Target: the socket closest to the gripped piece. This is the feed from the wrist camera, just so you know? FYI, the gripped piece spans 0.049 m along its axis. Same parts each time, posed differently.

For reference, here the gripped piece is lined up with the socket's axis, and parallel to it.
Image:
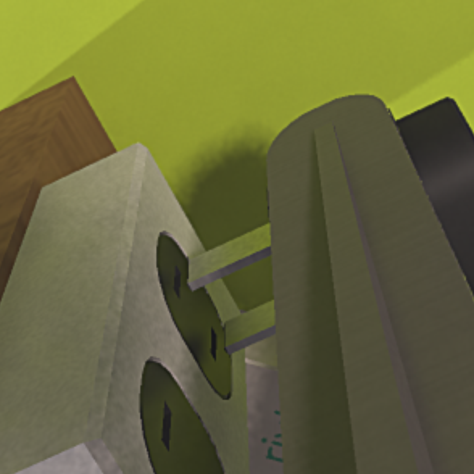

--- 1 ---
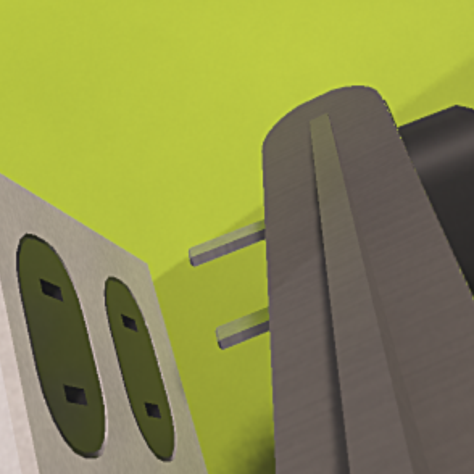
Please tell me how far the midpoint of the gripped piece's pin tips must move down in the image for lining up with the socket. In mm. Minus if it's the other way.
+5.2

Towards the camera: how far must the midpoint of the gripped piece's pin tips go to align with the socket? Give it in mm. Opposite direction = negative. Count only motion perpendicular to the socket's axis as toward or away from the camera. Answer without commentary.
+1.2

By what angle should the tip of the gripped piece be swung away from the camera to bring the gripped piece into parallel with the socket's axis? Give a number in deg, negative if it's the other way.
+8.5

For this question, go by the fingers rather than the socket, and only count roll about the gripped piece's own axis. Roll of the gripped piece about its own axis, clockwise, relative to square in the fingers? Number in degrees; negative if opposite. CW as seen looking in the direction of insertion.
+16.1

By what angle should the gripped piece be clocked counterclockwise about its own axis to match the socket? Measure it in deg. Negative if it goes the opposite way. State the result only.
-28.1

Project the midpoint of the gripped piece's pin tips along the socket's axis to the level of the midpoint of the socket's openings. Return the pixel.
(131, 329)

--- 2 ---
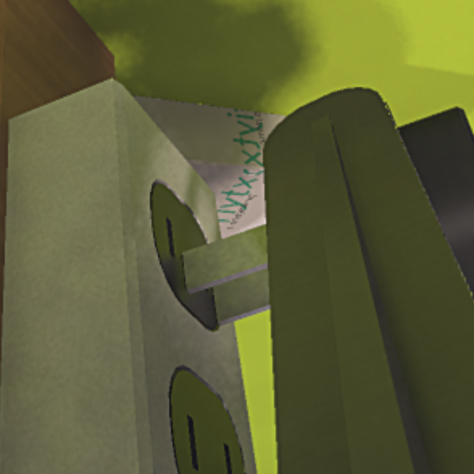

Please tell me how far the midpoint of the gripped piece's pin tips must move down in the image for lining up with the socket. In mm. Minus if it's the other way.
-5.8

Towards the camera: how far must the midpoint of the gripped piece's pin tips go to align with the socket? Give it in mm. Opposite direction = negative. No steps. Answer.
-0.1

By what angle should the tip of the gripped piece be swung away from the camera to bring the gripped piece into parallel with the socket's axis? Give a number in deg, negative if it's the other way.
+0.9

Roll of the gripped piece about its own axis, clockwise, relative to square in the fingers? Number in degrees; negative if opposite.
-28.7

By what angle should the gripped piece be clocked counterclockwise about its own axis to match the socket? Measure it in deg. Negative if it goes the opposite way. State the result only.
-0.2

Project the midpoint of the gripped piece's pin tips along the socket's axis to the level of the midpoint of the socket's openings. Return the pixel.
(198, 291)

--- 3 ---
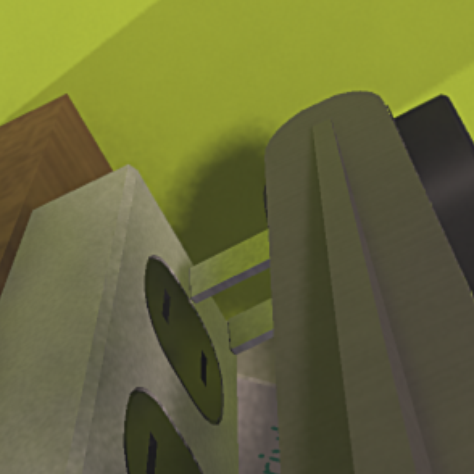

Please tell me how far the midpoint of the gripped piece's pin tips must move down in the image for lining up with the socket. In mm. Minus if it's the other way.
+1.7

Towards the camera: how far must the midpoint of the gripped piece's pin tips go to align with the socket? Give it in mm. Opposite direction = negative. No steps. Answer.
+0.9

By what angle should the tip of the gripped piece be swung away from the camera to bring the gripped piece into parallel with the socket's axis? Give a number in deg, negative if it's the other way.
-2.0

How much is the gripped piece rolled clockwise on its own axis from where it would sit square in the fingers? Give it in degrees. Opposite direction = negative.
-9.8

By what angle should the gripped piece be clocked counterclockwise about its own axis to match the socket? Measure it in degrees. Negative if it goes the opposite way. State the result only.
-9.8

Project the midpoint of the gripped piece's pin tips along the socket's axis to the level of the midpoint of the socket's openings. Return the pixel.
(182, 325)

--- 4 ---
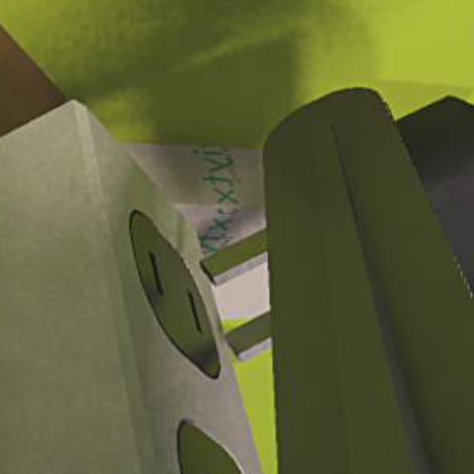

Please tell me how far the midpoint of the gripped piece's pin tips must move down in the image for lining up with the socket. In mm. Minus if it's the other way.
-4.9

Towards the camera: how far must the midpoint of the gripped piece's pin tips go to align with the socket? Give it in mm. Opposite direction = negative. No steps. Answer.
+7.0

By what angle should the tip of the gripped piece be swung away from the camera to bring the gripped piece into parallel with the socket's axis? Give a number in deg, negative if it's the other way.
+21.5

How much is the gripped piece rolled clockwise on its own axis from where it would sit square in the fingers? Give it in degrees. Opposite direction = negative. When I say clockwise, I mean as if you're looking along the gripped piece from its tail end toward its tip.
-1.4

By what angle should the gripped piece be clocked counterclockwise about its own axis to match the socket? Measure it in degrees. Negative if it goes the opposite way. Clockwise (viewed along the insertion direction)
+27.2

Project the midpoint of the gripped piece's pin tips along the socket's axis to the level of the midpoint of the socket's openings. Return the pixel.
(201, 320)

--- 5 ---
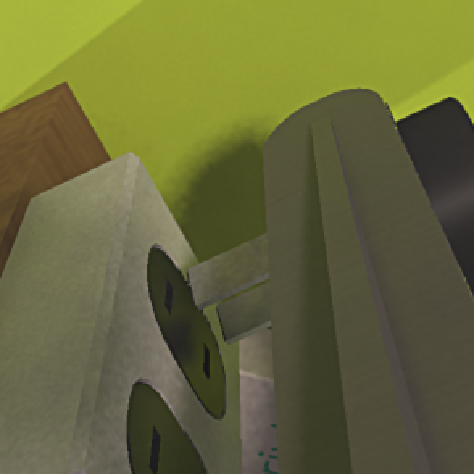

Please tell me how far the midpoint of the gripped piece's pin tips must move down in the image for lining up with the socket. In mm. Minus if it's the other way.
+1.6

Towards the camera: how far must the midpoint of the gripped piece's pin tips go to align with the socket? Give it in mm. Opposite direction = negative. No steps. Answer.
+2.9

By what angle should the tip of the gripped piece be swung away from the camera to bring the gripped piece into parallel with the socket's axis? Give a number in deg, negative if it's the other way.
+3.2

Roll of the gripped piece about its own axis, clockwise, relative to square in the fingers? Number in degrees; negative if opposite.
-27.0

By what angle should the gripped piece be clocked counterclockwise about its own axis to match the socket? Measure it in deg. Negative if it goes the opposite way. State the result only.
-26.9

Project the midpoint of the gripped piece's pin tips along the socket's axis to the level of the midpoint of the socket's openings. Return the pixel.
(189, 316)

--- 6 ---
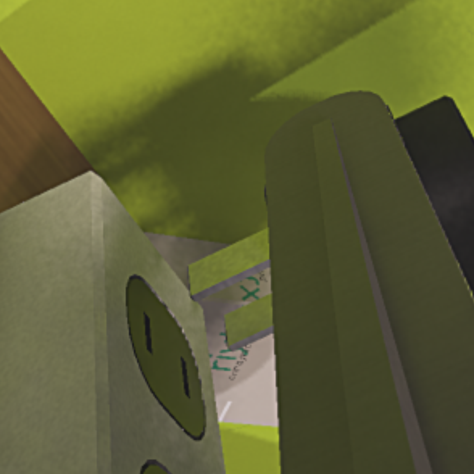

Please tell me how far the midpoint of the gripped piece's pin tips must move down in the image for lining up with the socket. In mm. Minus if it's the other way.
+3.7

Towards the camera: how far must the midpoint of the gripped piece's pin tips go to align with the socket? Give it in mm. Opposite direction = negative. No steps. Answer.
+2.5

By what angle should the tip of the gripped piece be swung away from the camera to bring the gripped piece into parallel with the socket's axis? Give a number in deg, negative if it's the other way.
-0.8

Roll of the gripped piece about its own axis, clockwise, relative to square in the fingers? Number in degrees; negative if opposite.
-12.7

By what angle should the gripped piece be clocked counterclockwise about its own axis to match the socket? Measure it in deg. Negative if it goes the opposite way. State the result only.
+4.5

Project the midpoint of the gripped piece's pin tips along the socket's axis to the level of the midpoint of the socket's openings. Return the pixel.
(163, 330)

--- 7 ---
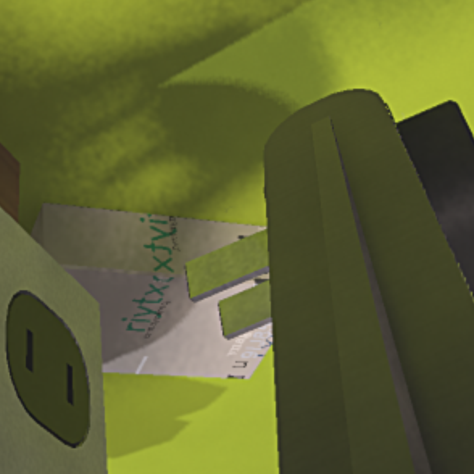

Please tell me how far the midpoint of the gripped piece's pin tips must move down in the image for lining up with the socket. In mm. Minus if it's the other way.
0.0

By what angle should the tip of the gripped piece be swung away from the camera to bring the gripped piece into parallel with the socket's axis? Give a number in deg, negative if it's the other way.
+0.3

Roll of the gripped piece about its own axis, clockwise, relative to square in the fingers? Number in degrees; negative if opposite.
-23.6

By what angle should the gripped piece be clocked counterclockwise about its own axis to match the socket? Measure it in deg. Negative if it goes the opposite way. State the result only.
0.0

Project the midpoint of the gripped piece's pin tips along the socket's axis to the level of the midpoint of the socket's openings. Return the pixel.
(50, 367)
